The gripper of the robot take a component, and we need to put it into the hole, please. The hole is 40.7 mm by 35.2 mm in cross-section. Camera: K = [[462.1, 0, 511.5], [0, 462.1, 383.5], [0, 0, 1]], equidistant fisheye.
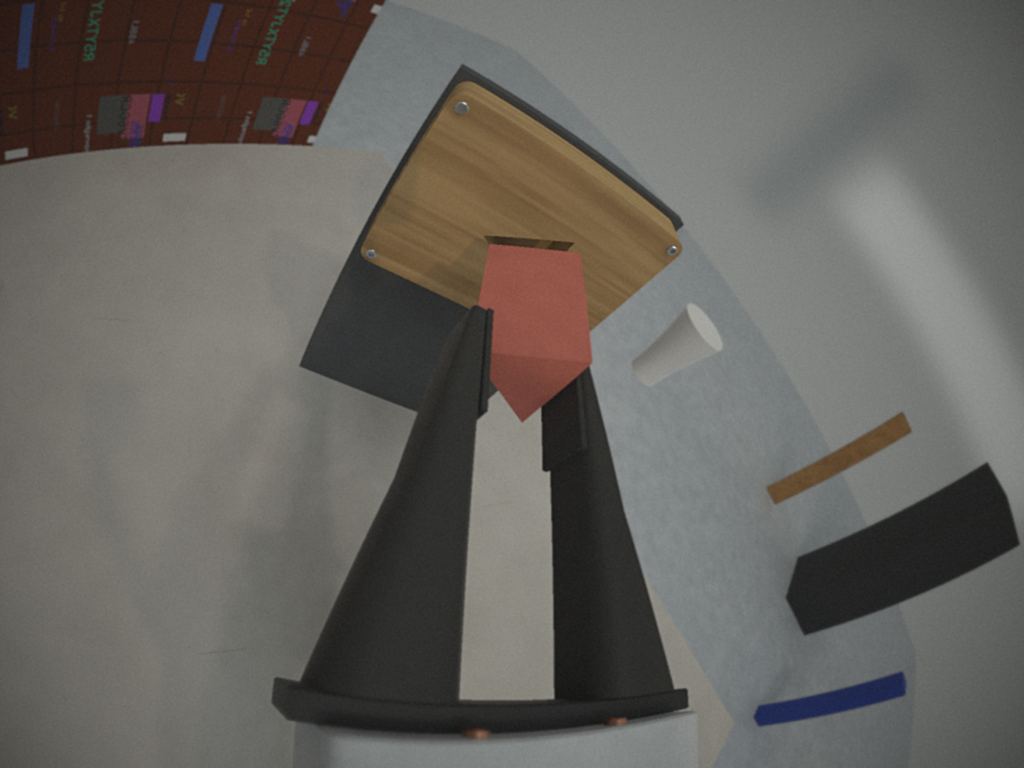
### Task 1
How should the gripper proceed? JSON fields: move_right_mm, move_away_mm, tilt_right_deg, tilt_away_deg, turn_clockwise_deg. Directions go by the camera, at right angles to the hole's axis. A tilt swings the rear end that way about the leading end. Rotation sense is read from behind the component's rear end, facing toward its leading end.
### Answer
{"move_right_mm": -2.3, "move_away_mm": 13.6, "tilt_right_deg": 2, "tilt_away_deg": 5, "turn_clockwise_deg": 1}
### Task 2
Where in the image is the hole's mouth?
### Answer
[526, 259]
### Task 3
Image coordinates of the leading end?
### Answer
[532, 270]
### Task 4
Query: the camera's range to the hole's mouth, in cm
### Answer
21.2 cm
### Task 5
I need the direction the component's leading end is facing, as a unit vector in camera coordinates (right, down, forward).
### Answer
[0.06, -0.73, 0.68]
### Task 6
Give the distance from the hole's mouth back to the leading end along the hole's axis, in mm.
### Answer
25.4 mm
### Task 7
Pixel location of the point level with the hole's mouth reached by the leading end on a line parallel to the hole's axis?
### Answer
[531, 234]
